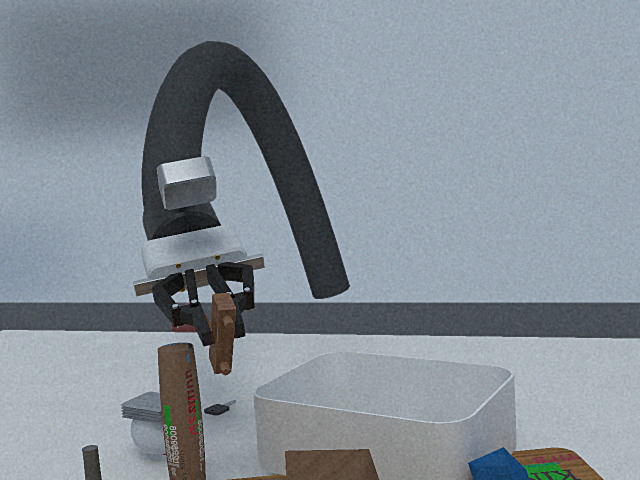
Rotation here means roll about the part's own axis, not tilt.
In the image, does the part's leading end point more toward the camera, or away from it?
Toward
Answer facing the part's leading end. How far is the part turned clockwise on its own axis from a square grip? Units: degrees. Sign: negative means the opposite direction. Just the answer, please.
10.4
